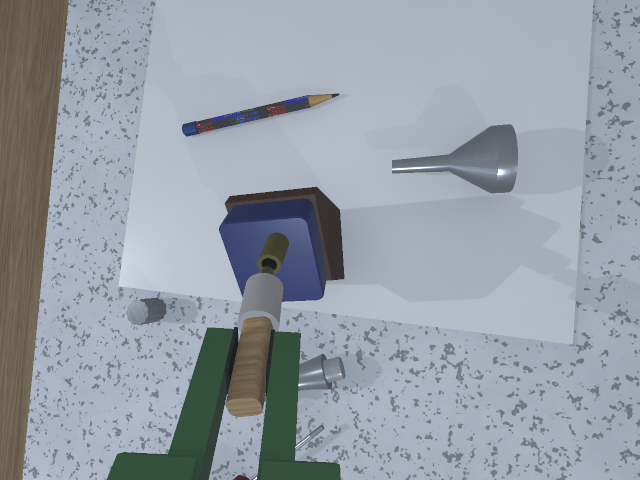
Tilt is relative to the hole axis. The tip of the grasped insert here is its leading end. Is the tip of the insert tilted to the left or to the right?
The tip is tilted to the left.

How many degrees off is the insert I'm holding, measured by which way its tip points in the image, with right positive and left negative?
-7°

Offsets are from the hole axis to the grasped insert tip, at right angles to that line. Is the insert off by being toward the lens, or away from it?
Away from the lens, 1.9 mm.

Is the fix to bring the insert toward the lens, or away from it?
Toward the lens, 1.9 mm.

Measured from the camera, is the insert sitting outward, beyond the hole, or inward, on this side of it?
Outward
